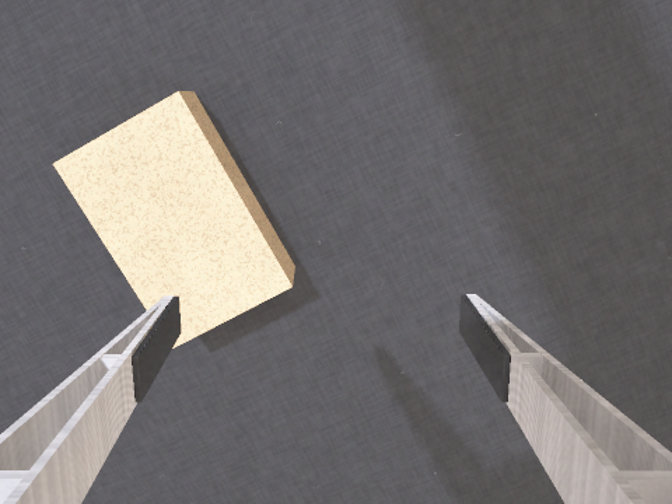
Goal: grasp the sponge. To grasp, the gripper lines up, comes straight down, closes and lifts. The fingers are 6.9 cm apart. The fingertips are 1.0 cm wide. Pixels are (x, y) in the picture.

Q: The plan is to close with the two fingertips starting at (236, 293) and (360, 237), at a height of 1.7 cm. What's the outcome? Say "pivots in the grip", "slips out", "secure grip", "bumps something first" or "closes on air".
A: bumps something first
